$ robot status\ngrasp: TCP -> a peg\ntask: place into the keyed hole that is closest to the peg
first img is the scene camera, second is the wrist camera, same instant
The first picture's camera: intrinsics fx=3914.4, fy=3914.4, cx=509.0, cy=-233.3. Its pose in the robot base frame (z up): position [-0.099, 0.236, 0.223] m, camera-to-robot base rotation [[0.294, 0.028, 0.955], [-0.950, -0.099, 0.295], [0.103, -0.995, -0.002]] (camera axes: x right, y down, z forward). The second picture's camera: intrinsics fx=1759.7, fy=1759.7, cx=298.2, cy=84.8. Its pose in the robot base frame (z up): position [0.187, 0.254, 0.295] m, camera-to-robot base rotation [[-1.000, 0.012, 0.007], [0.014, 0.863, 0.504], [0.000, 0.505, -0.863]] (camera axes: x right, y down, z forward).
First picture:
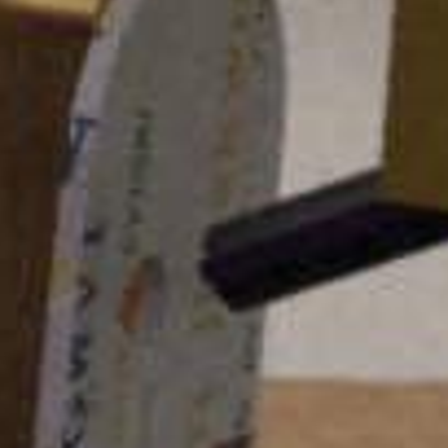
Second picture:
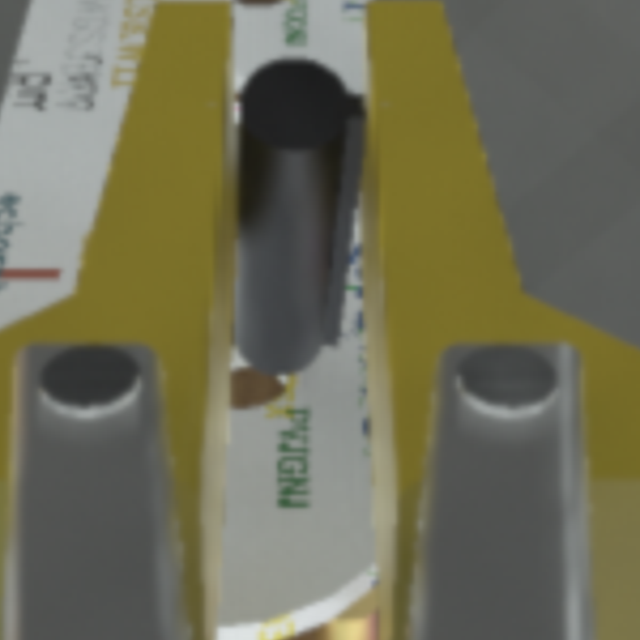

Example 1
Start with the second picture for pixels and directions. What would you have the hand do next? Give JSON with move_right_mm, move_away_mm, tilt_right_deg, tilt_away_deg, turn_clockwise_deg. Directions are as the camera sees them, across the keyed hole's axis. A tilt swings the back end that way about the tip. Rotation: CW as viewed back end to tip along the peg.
{"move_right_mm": -3.1, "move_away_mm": 4.2, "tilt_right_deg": -2, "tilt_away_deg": 25, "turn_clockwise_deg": 0}
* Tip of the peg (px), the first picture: (227, 268)
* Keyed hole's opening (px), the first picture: (147, 302)
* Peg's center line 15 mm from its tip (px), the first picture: (394, 210)
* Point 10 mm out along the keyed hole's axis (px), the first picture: (262, 320)
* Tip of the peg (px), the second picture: (279, 334)
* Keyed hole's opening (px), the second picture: (242, 376)
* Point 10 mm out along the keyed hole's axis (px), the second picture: (240, 282)
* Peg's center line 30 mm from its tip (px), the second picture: (292, 136)
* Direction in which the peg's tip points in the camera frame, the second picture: [-0.04, 0.56, 0.83]
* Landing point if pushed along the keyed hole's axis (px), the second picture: (279, 408)
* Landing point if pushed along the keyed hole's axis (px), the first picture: (136, 255)
